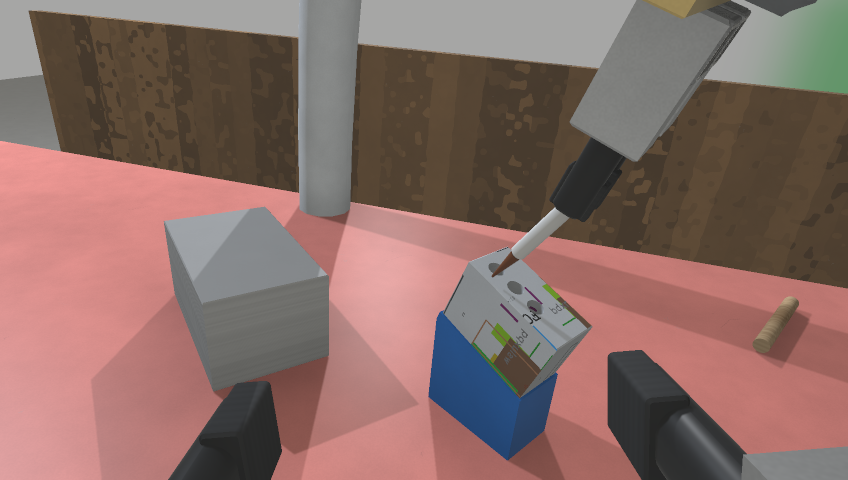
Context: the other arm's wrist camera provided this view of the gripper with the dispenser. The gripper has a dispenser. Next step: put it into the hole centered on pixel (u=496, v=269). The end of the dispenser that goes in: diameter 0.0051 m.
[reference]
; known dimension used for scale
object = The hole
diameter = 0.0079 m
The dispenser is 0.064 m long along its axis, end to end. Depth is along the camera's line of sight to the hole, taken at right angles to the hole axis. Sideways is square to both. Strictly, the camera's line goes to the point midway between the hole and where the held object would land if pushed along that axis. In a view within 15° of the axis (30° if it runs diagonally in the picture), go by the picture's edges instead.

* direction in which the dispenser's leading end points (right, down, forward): [-0.49, 0.58, 0.65]
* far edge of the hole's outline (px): (499, 264)

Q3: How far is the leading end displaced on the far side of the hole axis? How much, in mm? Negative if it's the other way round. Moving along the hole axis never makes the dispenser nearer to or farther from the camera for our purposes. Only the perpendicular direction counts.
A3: -9.2

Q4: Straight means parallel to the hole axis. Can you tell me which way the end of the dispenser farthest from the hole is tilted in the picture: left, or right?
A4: Right

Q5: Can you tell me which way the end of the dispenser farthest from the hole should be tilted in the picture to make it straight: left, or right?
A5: Left
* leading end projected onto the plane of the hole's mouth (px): (490, 280)
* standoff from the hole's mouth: 2.4 mm
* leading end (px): (492, 276)
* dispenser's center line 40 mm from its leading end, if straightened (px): (532, 204)
